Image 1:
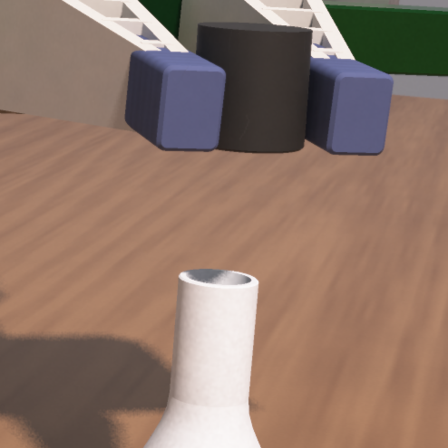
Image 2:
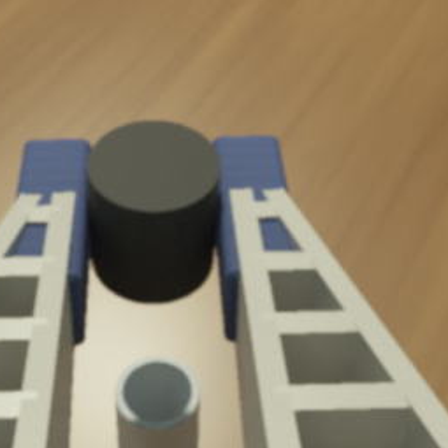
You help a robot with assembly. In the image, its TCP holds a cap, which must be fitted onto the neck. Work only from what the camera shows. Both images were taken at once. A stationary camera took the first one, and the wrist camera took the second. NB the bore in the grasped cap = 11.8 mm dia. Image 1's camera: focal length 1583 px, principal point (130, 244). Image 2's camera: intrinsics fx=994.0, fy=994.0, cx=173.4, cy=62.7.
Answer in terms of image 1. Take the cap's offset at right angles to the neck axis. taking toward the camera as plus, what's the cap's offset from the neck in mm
+4.9 mm

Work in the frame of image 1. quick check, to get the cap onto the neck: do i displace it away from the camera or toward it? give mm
away from the camera, 4.9 mm

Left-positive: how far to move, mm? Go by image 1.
2.3 mm

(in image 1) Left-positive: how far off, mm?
-2.3 mm
